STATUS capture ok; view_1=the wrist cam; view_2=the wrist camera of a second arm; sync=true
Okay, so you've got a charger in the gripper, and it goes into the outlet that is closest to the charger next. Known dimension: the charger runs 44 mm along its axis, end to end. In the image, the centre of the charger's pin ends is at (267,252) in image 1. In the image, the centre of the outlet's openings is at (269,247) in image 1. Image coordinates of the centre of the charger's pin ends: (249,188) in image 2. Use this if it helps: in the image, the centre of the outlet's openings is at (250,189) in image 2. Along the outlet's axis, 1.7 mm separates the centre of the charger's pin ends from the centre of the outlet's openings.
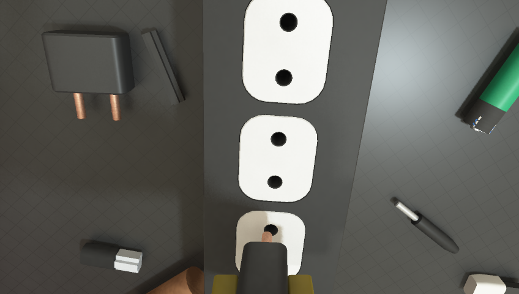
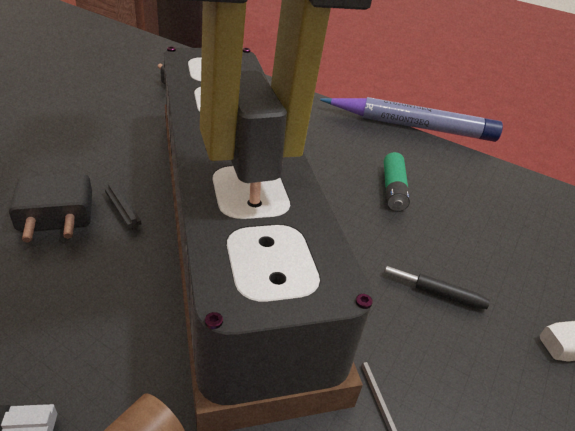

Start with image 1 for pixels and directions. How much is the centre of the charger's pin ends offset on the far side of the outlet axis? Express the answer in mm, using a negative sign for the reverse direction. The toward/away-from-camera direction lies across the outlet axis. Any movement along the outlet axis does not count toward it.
1
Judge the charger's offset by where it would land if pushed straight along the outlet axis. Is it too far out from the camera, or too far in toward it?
Too far out from the camera, 1 mm.
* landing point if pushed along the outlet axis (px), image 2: (248,191)
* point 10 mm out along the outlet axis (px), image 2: (251,170)
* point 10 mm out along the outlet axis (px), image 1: (269,263)
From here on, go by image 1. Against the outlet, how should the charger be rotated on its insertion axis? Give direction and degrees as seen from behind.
Clockwise 3.5°
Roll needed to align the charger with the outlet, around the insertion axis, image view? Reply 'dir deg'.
cw 3.5
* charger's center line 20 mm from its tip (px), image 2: (250,147)
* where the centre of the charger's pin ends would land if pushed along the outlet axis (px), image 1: (267,249)
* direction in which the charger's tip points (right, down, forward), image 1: [0.06, -0.40, 0.92]
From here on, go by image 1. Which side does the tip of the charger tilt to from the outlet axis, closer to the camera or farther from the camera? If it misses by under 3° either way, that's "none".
none
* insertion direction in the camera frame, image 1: [0.03, -0.40, 0.92]
